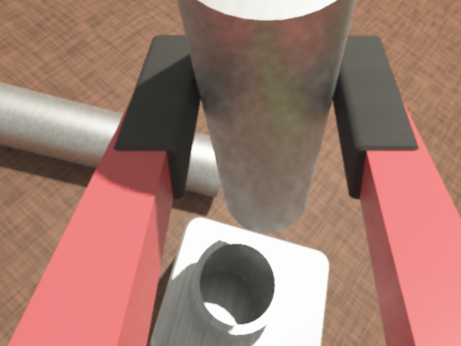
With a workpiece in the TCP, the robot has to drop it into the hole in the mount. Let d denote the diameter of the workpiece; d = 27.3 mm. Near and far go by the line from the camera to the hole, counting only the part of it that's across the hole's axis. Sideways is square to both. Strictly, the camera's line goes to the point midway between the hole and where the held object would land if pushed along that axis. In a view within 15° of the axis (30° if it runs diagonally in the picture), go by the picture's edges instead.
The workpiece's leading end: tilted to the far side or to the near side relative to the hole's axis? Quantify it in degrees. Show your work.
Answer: Leading end at [266, 189]
50 mm back along its center line: [266, 126]
If it were straight, that would be at [312, 105]
The difference has a component of 37.8 px to the near side
At about 3.35 px/mm, that's 37.8 / 3.35 = 11.3 mm
Its top leans asin(11.3 / 50) = 13° that way, so its leading end points to the far side
Answer: 13° to the far side
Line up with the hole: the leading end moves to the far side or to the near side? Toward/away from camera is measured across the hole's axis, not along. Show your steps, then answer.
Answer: Leading end at [266, 189], hole at [238, 282]
Gap along the axis ≈ 40.1 mm
Pushed straight in, it lands at [242, 233]
Its miss has a component of 42.6 px to the far side
Scale that way ≈ 2.72 px/mm
Offset = 42.6 / 2.72 = 15.7 mm
Answer: near side
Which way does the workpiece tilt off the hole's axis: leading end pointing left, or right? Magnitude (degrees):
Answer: 8° right
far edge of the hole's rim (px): [257, 249]
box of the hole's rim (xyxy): [200, 243, 275, 325]
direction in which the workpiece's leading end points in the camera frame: [-0.01, 0.54, 0.84]
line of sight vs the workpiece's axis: 17°
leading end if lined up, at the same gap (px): [263, 244]
